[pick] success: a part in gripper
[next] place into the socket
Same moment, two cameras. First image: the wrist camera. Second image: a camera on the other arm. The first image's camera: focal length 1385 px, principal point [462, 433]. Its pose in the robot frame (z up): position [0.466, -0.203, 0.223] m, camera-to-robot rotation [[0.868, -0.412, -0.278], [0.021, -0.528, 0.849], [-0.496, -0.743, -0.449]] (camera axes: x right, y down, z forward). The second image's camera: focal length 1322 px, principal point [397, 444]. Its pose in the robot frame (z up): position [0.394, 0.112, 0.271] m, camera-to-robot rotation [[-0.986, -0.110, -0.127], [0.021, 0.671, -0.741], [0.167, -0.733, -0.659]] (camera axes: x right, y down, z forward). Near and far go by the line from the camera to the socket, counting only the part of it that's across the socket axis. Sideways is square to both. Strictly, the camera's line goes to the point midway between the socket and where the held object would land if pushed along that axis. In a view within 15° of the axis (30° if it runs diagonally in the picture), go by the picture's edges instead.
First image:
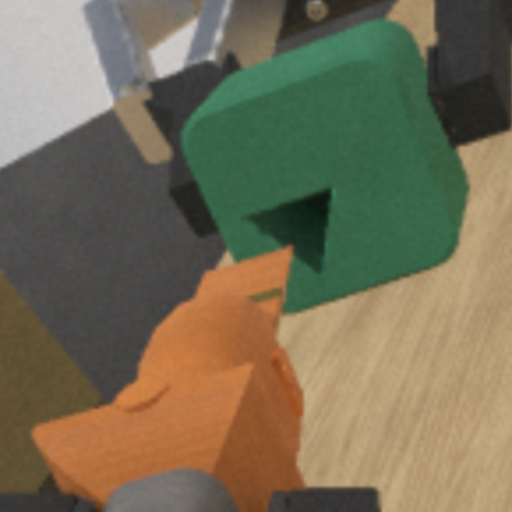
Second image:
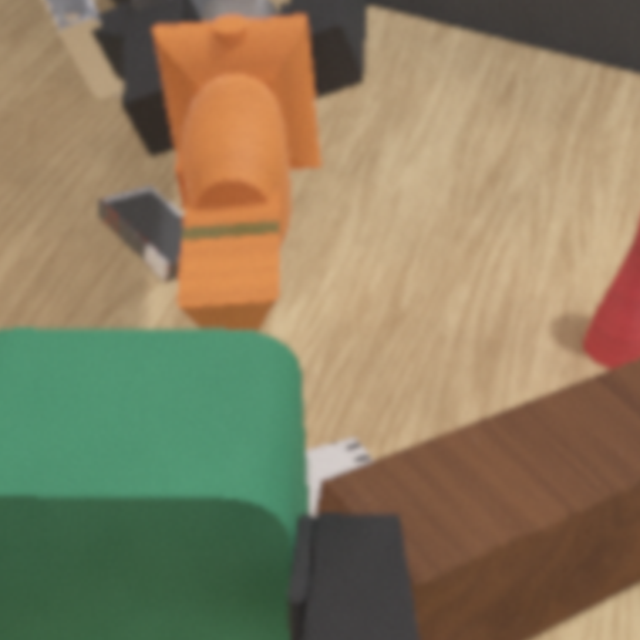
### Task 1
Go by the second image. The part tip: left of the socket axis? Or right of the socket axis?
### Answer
Right
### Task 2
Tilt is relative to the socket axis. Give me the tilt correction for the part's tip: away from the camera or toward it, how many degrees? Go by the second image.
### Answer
Away from the camera, 4°
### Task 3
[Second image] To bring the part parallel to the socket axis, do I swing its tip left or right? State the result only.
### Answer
Left
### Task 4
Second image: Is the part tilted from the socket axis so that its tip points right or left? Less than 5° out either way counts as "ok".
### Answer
ok
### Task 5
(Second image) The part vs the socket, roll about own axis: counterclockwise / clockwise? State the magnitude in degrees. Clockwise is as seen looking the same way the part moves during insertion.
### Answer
Clockwise, 3°
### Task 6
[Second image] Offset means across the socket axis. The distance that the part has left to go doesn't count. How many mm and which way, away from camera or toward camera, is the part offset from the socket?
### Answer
1.1 mm toward the camera.
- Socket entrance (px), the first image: [299, 229]
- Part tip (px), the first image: [259, 282]
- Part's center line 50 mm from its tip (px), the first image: [205, 464]
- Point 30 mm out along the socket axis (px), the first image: [261, 302]
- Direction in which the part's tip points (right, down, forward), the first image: [-0.01, -0.49, 0.87]
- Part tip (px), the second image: [231, 325]
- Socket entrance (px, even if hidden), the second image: [203, 461]
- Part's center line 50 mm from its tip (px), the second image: [240, 126]
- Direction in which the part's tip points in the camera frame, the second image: [0.06, 0.69, -0.72]
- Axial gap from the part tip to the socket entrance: 23.1 mm
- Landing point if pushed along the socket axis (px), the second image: [214, 457]
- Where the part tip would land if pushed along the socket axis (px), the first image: [289, 227]
